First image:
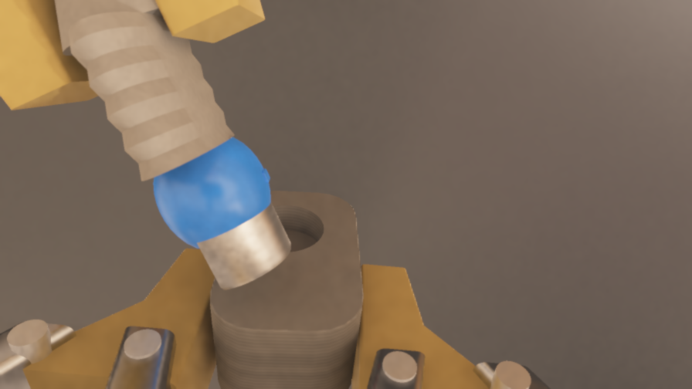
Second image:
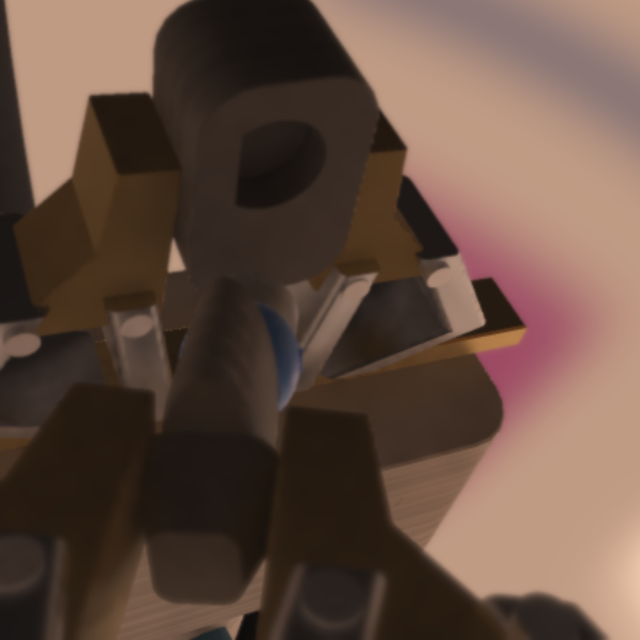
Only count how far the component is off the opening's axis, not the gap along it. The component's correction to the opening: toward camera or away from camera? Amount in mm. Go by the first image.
Away from camera, 18 mm.

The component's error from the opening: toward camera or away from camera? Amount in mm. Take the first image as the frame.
Toward camera, 18 mm.

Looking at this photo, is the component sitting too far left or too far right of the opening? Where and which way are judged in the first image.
It's sitting too far left.

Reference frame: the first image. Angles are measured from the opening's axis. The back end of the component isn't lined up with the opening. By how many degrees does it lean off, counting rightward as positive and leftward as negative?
-24.5°

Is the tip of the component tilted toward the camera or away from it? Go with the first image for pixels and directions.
toward

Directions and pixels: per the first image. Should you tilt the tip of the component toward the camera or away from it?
away
